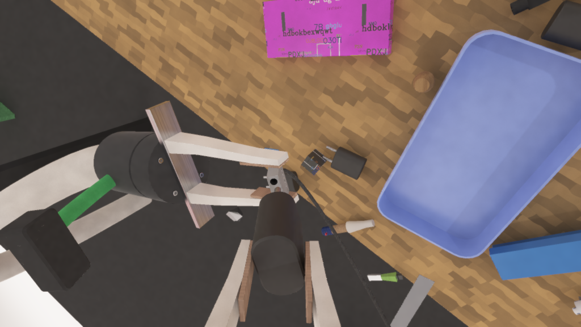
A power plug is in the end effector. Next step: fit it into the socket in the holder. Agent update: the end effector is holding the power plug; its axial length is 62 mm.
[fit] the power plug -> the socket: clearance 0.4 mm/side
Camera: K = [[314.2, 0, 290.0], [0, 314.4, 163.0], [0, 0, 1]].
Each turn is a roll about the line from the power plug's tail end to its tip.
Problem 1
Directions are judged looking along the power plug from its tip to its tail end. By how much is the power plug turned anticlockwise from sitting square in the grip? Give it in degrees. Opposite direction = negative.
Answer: -15

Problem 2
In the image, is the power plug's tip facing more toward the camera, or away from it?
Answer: away

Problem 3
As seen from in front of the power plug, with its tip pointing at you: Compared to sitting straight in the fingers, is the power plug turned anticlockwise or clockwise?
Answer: clockwise

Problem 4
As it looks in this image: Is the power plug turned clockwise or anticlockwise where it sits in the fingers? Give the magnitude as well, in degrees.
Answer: 15 degrees anticlockwise

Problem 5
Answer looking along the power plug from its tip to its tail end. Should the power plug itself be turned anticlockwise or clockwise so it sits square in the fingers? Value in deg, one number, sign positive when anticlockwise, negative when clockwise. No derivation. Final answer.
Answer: 15
